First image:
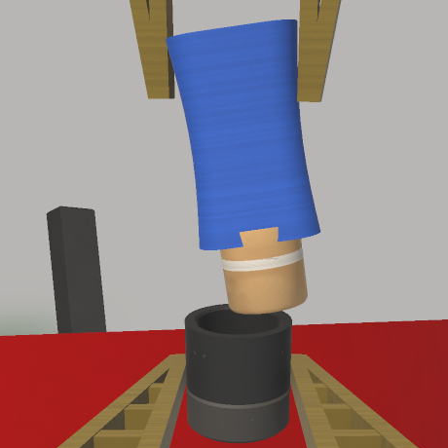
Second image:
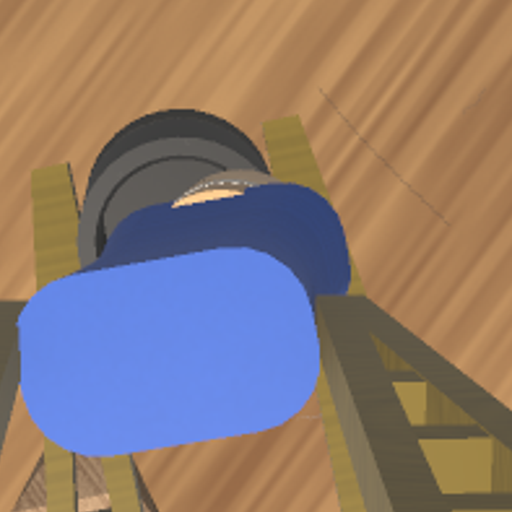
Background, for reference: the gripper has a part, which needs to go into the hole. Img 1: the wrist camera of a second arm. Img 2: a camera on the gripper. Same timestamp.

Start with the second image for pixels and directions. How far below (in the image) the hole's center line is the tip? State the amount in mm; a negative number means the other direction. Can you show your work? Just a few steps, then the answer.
Tip at (242, 246), hole at (181, 241)
Gap along the axis ≈ 4.1 mm
Pushed straight in, it lands at (240, 238)
Its miss has a component of 1.9 px up in the image
Scale that way ≈ 8.59 px/mm
Offset = 1.9 / 8.59 = 0.2 mm
So: -0.2
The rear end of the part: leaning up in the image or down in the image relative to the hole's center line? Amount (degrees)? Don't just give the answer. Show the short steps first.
Tip at (242, 246)
50 mm back along its center line: (174, 340)
If it were straight, that would be at (264, 361)
The difference has a component of 19.9 px up in the image
At about 11.11 px/mm, that's 19.9 / 11.11 = 1.8 mm
Its rear end leans asin(1.8 / 50) = 2° that way, so its tip points down in the image
So: up, 2°
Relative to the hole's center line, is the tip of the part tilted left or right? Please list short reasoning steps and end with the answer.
Tip at (242, 246)
50 mm back along its center line: (174, 340)
If it were straight, that would be at (264, 361)
The difference has a component of 89.5 px left
At about 11.48 px/mm, that's 89.5 / 11.48 = 7.8 mm
Its rear end leans asin(7.8 / 50) = 9° that way, so its tip points right
So: right
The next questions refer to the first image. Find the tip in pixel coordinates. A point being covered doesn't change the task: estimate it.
(268, 303)
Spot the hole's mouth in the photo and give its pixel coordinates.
(238, 319)
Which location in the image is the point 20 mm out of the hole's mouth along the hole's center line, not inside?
(238, 230)
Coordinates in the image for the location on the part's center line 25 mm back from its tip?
(252, 188)
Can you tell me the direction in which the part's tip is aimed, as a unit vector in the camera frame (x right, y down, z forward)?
[0.13, 0.94, 0.31]
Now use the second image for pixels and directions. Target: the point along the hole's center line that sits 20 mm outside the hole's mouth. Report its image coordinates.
(183, 279)
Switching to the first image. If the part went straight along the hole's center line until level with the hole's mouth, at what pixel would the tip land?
(268, 321)
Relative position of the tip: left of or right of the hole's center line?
right
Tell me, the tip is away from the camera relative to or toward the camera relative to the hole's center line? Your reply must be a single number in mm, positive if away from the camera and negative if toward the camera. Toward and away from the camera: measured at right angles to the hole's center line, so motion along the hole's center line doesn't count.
-1.0
